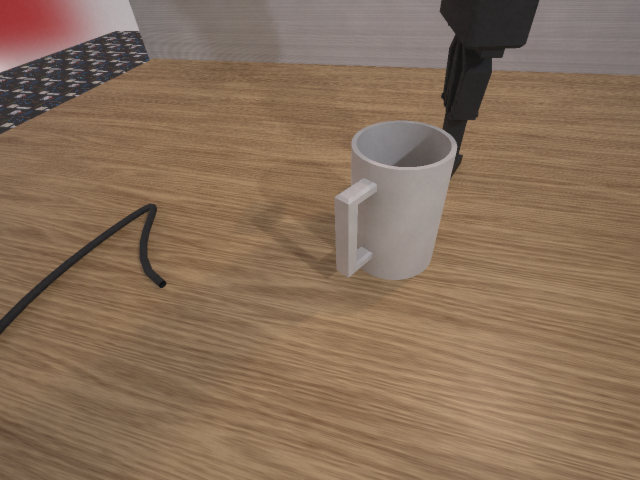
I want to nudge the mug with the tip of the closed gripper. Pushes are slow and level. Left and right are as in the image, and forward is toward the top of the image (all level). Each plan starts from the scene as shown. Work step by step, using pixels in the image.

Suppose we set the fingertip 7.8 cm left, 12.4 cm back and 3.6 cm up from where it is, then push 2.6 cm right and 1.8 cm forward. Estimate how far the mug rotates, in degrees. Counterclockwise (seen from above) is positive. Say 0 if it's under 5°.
Center of mass: (390, 212)
Path: (385, 211) to (420, 192)
Looking along the push, its line passes 2.7 cm right of the center of mass.
Pushing on the right turns it counterclockwise.
Answer: 28

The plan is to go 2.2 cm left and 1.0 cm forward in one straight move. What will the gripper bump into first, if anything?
Path of the gripper's tip: (447, 157) to (421, 153)
Height above the table: 4.3 cm to 4.3 cm
Nothing is in the way.
Answer: Nothing

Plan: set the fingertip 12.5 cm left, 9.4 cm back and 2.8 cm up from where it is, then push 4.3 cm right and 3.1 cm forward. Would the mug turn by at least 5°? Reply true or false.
Center of mass: (390, 212)
Path: (313, 196) to (369, 171)
Looking along the push, its line passes 2.4 cm left of the center of mass.
Pushing on the left turns it clockwise.
Answer: true
